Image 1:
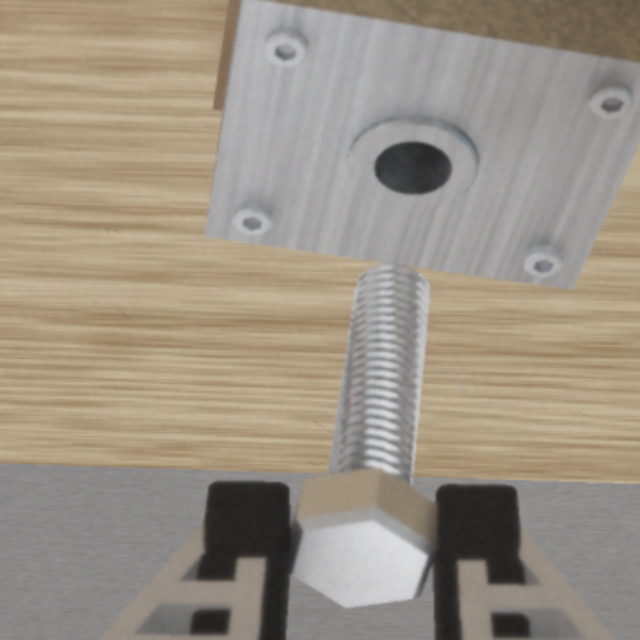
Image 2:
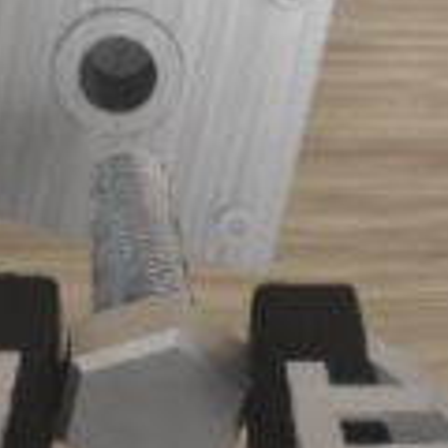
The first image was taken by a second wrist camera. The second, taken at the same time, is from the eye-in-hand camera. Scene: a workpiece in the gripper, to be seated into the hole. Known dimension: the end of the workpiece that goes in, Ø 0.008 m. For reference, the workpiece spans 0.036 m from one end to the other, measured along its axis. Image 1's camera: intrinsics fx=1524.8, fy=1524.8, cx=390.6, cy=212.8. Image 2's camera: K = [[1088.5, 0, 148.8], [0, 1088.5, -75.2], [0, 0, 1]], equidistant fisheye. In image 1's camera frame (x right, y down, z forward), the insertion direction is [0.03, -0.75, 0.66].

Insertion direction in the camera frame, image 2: [0.00, -0.07, 1.00]
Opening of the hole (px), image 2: (117,75)
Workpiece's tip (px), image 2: (130,182)
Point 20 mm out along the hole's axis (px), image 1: (410,301)
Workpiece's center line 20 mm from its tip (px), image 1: (375,429)
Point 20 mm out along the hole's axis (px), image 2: (112,117)
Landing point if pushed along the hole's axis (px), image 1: (398,134)
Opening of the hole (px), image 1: (413,168)
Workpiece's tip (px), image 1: (393,289)
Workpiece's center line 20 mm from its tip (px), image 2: (141,294)

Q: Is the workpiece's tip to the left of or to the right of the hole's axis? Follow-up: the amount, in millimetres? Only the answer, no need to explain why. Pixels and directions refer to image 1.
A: 1.9 mm left

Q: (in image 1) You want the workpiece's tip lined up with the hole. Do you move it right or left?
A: Right

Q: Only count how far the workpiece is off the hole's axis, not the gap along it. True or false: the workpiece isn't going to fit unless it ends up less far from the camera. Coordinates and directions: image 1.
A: False
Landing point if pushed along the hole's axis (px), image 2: (132,123)

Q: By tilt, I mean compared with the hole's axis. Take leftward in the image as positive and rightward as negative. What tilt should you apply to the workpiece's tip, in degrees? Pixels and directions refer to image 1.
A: 3°

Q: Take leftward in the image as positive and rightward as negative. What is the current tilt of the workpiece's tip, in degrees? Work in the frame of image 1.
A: -3°

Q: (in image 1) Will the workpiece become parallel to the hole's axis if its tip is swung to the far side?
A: No

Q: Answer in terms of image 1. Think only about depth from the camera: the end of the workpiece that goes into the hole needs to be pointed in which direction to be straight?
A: Toward the camera
